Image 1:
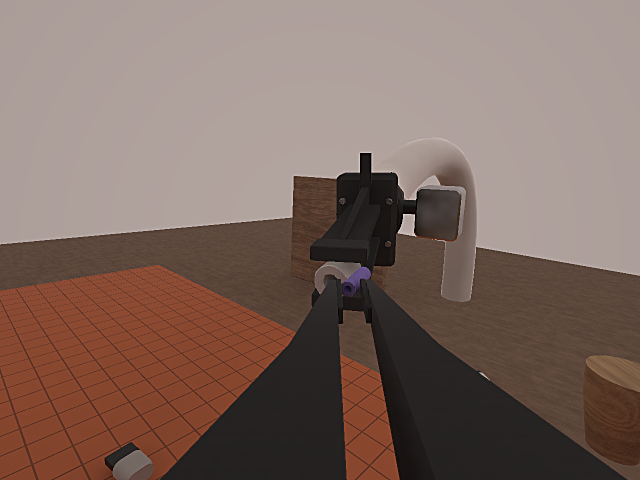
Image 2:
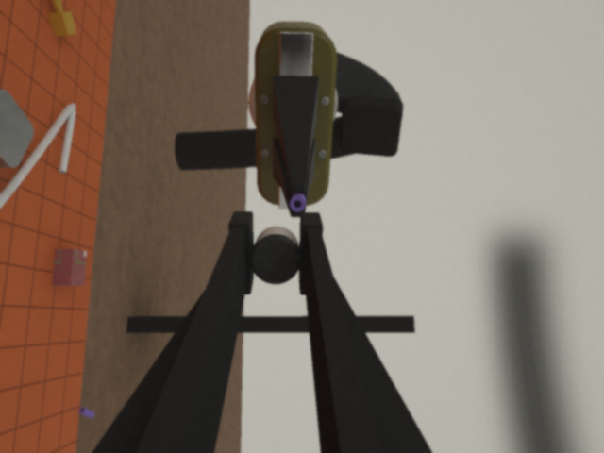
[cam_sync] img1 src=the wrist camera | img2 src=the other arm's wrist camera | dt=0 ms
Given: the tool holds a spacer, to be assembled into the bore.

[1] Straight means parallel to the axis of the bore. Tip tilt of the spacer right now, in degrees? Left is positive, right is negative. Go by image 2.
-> +3°
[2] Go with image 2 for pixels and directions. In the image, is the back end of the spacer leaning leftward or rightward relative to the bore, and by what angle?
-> Rightward, 3°
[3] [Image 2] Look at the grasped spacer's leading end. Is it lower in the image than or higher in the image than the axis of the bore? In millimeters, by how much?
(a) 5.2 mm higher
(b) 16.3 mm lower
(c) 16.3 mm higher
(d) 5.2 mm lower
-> c
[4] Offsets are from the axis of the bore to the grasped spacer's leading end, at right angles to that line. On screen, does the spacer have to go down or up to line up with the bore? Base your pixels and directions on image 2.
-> Down
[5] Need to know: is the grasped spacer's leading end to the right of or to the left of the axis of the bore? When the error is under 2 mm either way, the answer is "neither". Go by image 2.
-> right
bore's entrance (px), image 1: [330, 282]
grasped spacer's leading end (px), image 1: [363, 273]
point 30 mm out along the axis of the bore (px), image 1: [300, 311]
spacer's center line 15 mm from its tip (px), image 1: [352, 284]
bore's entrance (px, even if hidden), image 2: [276, 247]
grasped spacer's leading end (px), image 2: [297, 204]
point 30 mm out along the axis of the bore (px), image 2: [277, 236]
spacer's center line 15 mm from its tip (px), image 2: [298, 201]
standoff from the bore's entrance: 3.4 mm
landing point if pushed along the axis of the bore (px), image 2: [297, 204]
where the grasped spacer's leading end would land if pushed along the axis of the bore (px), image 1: [366, 271]
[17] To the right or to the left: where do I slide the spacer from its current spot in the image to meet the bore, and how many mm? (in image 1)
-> To the left, 16.2 mm
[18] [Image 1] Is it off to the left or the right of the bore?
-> right
